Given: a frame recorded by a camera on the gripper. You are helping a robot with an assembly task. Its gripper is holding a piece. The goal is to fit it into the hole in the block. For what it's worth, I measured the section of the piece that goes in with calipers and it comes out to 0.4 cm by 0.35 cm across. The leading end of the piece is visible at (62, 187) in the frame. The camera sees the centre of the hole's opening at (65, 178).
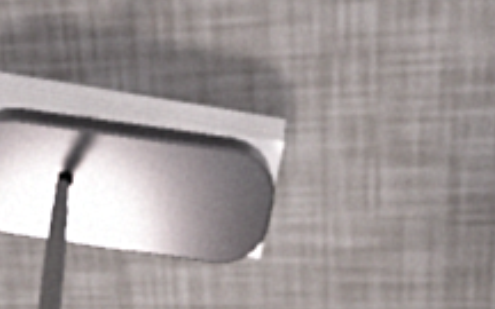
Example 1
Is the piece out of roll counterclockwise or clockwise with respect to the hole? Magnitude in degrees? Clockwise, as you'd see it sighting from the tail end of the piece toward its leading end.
Unclear from this view: probably between 14° clockwise and 18° counterclockwise. I'd look again from closer, or from another side.
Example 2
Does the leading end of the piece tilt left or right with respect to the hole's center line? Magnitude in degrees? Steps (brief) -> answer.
Leading end at (62, 187)
30 mm back along its center line: (54, 258)
If it were straight, that would be at (40, 247)
The difference has a component of 17.0 px right
At about 5.34 px/mm, that's 17.0 / 5.34 = 3.2 mm
Its tail end leans asin(3.2 / 30) = 6° that way, so its leading end points left
Final answer: Left, 6°
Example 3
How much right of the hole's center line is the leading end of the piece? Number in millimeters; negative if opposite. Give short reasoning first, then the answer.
Leading end at (62, 187), hole at (65, 178)
Gap along the axis ≈ 4.8 mm
Pushed straight in, it lands at (65, 179)
Its miss has a component of 0.2 px left
Scale that way ≈ 4.54 px/mm
Offset = 0.2 / 4.54 = 0.0 mm
Final answer: 0.0
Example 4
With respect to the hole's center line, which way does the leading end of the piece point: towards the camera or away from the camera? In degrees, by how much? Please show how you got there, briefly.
If it were straight, the piece would be seen about 23° from end-on
It's seen about 26° from end-on
Its tail end leans 26 - 23 = 3° away from the camera, so its leading end points towards the camera
Final answer: Towards, 3°
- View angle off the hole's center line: 23°
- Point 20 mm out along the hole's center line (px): (52, 214)
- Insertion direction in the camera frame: [0.14, -0.40, 0.90]
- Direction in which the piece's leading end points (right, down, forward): [0.05, -0.47, 0.88]
